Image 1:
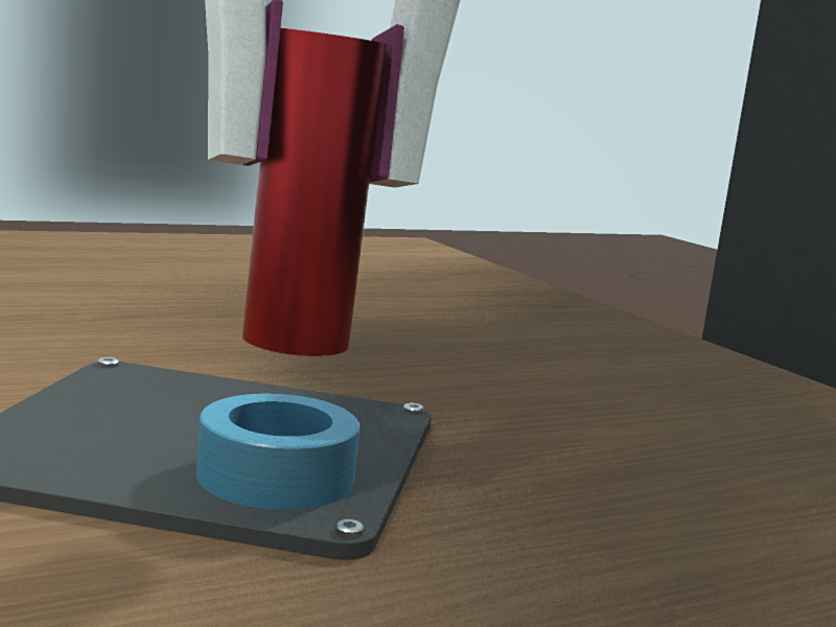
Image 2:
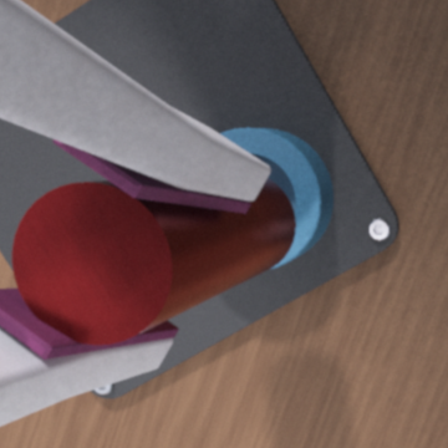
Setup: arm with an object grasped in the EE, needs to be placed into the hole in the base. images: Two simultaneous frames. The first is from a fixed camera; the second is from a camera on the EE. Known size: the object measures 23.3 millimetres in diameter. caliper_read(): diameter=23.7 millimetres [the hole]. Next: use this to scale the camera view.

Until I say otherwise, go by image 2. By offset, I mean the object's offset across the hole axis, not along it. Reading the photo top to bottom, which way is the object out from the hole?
Toward the bottom
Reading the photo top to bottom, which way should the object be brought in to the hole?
Toward the top
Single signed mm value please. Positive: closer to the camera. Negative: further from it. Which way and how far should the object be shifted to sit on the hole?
-4.7
